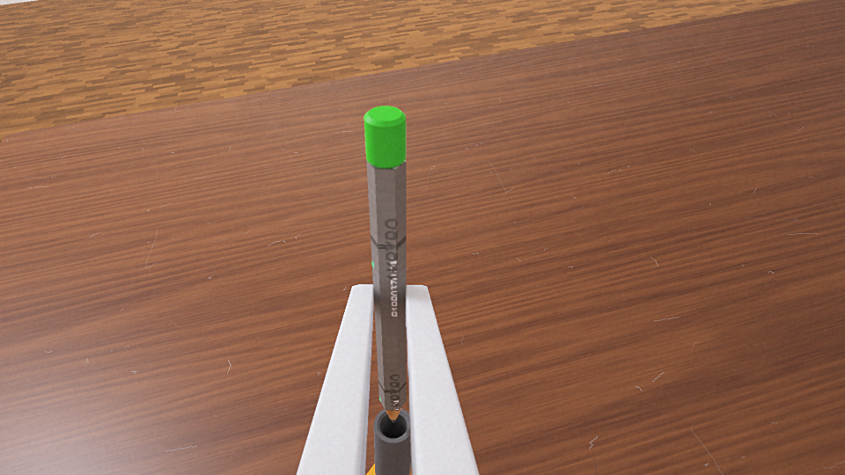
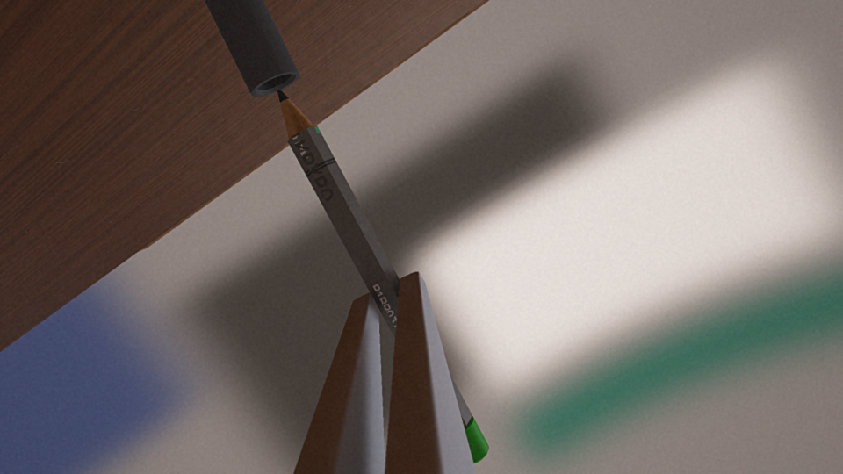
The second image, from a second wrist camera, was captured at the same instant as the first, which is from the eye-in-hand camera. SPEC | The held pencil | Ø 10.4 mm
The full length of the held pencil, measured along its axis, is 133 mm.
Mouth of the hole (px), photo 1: (393, 424)
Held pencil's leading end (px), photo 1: (393, 421)
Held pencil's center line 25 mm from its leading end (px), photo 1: (392, 383)
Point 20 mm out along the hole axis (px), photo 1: (394, 396)
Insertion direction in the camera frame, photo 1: [-0.04, 0.74, 0.67]
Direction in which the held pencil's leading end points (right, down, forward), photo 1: [-0.02, 0.78, 0.63]
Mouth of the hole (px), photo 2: (275, 84)
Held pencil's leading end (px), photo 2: (278, 90)
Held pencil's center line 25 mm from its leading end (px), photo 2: (319, 164)
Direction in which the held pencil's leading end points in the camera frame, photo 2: [-0.46, -0.88, -0.13]
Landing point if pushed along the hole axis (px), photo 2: (276, 84)
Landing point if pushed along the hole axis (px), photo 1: (393, 424)

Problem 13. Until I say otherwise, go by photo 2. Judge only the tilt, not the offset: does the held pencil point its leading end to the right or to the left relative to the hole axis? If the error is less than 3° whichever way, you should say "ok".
ok

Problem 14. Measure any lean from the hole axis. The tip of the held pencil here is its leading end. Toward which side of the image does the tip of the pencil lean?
Left

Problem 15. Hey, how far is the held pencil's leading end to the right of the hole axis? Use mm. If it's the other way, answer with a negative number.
+0.1

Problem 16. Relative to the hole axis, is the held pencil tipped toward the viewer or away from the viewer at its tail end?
Away

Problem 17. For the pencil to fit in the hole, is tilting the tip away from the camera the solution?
Yes
